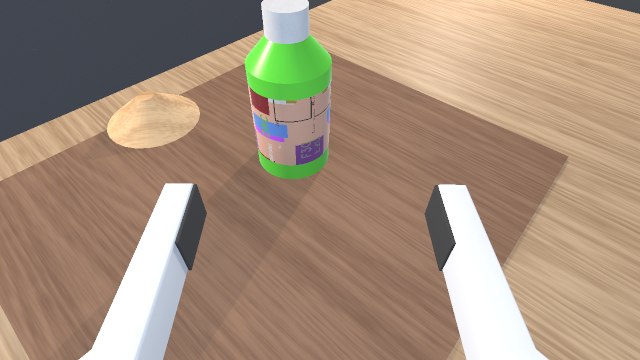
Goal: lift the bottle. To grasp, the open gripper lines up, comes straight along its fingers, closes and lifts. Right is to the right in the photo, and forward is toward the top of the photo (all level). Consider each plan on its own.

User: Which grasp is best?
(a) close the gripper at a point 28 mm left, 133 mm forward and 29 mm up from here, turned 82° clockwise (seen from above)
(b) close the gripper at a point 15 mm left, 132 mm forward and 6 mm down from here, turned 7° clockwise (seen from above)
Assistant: (b)

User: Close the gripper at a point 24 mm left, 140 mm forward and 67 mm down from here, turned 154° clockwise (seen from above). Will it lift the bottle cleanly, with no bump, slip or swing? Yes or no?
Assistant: Yes

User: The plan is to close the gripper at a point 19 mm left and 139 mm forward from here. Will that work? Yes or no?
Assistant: Yes

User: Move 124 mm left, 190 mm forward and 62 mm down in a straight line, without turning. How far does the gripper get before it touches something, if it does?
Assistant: About 133 mm

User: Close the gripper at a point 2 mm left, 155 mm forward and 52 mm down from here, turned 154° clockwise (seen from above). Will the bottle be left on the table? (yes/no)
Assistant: yes

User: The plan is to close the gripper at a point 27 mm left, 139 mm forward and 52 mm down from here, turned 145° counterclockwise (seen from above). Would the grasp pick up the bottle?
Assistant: Yes.
